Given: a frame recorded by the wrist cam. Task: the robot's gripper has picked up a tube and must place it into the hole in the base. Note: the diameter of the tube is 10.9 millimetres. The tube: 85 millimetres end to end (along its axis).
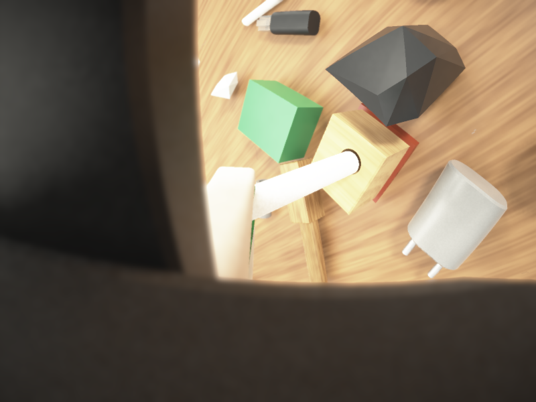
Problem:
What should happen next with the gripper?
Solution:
It's lined up and straight, so guide it straight in.

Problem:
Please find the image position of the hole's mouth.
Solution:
(349, 161)

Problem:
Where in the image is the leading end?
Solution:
(349, 162)

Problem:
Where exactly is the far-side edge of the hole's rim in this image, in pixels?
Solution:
(340, 165)

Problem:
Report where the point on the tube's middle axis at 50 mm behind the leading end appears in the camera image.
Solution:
(265, 197)

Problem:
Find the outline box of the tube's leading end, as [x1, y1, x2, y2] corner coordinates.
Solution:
[339, 151, 358, 173]

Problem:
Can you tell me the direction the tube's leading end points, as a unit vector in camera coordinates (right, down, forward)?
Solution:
[0.77, -0.33, 0.54]

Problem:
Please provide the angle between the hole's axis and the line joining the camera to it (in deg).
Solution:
37.7°

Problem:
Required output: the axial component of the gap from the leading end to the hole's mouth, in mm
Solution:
1 mm

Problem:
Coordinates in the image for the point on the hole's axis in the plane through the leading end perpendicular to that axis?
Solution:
(348, 162)

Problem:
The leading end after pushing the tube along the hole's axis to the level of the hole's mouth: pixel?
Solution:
(350, 162)

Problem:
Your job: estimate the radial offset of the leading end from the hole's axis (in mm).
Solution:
0 mm
